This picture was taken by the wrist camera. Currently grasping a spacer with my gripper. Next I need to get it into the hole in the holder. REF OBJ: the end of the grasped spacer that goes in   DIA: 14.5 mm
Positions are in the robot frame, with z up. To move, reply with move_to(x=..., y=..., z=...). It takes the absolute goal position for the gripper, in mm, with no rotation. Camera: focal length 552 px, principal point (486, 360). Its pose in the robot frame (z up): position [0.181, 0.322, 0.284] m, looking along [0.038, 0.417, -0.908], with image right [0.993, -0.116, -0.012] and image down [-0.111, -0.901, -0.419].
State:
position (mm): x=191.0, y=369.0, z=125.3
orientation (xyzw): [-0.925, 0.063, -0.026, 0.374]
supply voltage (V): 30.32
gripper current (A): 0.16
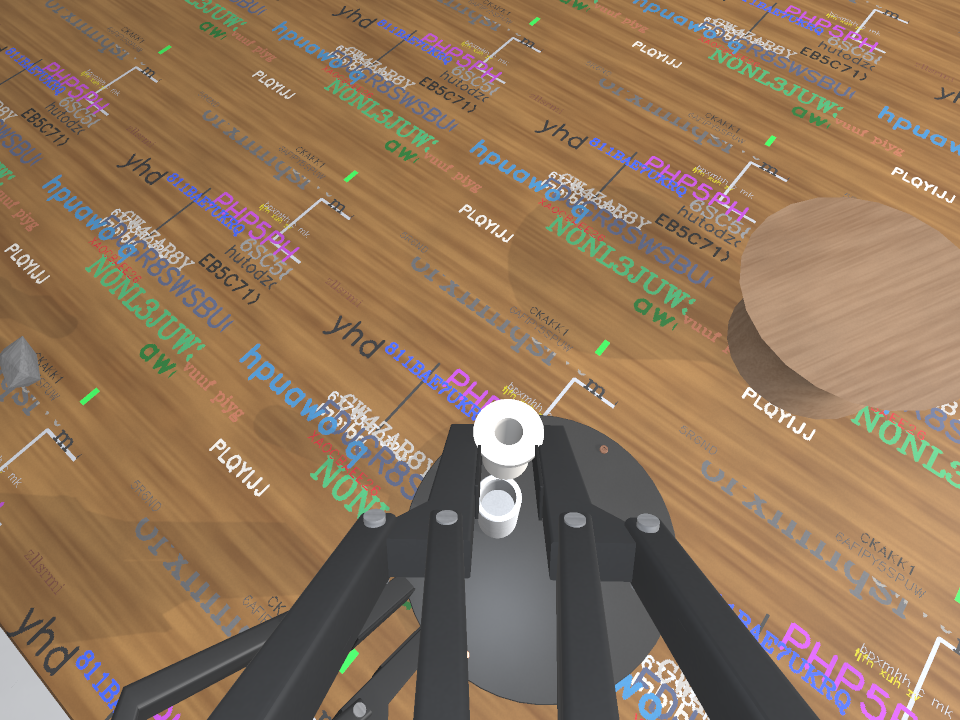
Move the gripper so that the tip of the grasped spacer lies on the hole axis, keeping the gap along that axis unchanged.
move_to(x=188.8, y=367.6, z=125.3)
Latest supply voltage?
30.32 V
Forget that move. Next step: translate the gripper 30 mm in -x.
move_to(x=161.0, y=369.0, z=125.3)
